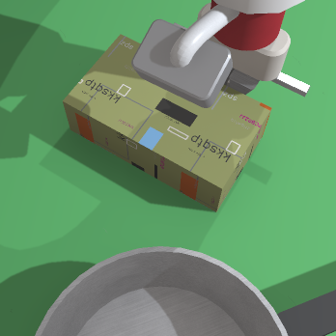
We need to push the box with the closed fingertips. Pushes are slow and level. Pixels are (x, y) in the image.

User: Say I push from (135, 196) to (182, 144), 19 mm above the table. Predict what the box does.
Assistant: It slides, and turns counterclockwise by about 10° (seen from above).
